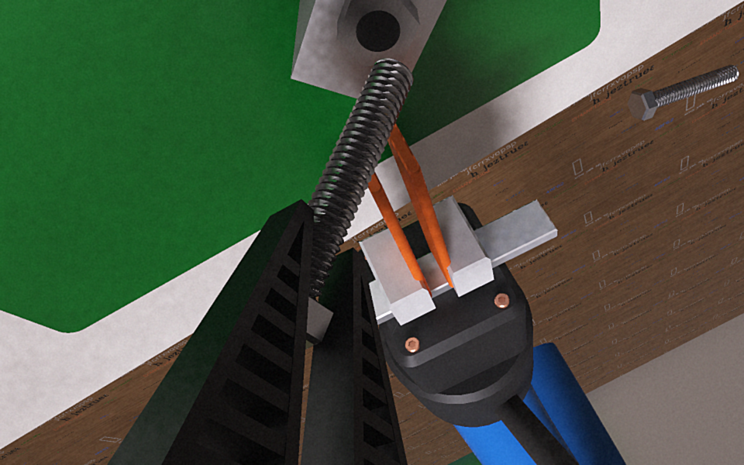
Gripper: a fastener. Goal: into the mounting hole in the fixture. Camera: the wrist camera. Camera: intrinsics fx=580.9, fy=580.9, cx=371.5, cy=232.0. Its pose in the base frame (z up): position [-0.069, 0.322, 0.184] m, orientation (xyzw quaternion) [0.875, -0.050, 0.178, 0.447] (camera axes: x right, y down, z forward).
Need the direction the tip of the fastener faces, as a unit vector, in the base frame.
[0.64, 0.22, -0.73]
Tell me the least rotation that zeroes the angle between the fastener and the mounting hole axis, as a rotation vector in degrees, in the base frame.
[-17, 21, -9]
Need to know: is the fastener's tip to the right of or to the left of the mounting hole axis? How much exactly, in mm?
right, 2.7 mm
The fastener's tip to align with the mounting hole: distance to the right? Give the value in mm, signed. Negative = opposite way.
-2.7
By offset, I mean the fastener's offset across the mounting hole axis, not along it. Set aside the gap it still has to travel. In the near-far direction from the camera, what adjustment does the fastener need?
Move it nearer the camera.
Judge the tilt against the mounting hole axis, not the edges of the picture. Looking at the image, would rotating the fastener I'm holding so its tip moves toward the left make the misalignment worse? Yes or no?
No
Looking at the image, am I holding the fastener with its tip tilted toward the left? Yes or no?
No
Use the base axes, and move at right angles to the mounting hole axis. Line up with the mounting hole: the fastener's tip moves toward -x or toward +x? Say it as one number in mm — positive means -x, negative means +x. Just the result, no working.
3.1
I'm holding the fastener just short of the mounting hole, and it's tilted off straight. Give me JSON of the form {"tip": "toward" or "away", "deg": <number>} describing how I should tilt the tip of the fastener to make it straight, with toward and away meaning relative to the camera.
{"tip": "away", "deg": 16}
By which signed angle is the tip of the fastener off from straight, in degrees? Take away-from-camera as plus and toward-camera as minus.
-16°
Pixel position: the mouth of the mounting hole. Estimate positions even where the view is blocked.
(378, 31)
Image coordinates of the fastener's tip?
(393, 72)
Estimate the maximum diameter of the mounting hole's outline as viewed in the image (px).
45 px
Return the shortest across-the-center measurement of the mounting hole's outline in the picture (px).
41 px
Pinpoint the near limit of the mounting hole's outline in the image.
(376, 10)
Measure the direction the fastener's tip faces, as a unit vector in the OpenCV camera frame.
[0.35, -0.85, 0.39]
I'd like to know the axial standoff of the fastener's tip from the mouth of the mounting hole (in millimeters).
10.6 mm
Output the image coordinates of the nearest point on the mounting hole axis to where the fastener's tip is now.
(379, 55)
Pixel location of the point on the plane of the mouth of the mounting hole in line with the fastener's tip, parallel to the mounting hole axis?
(391, 48)
